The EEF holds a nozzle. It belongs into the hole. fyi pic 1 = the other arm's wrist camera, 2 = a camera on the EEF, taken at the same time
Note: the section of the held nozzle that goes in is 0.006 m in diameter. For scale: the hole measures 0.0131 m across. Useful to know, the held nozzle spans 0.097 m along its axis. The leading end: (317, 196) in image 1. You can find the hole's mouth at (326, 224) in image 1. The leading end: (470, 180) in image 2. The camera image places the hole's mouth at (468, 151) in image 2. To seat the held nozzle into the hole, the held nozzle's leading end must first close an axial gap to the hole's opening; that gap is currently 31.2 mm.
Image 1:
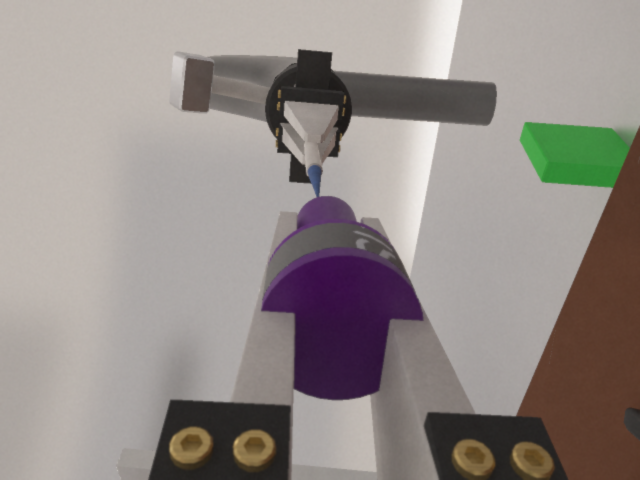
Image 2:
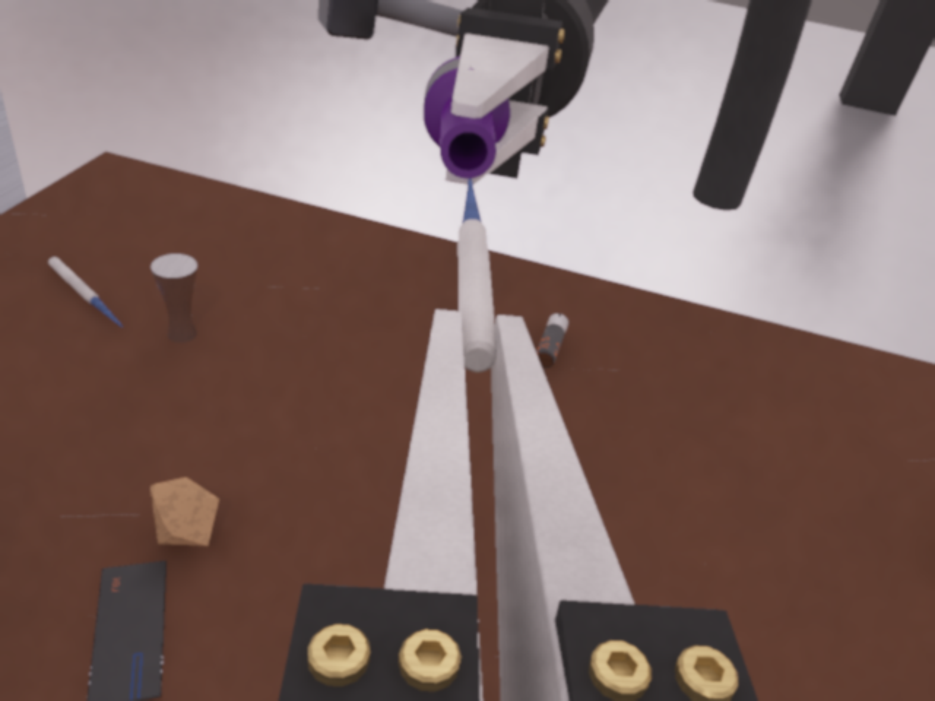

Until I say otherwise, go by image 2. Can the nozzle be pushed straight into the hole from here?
Yes. It's lined up and straight, so slide it straight in.
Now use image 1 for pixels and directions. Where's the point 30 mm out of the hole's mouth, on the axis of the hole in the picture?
(322, 197)
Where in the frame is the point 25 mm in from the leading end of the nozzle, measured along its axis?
(315, 178)
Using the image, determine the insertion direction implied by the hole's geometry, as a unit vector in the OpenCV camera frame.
[0.04, 0.36, -0.93]
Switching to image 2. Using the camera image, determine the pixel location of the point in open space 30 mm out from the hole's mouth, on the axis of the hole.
(469, 184)
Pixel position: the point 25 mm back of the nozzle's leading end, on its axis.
(471, 213)
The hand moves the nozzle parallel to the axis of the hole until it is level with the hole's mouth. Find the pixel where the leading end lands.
(468, 146)
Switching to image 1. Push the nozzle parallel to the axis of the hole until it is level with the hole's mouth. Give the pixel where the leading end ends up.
(321, 224)
